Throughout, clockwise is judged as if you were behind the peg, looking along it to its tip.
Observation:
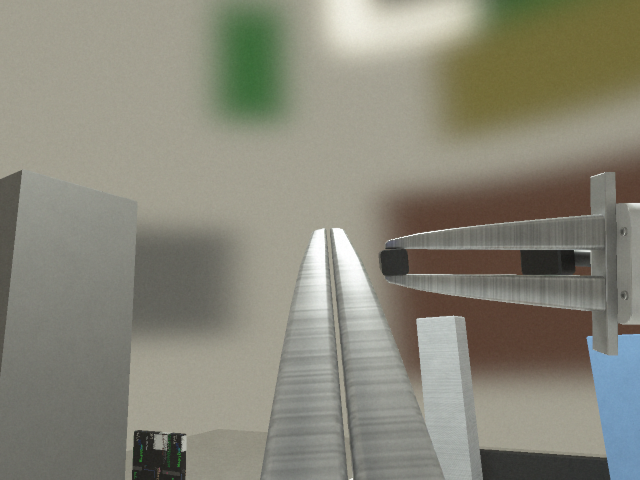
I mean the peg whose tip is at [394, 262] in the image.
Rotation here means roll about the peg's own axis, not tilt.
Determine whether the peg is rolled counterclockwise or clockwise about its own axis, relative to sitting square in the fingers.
Clockwise
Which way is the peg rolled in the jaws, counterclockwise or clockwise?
Clockwise
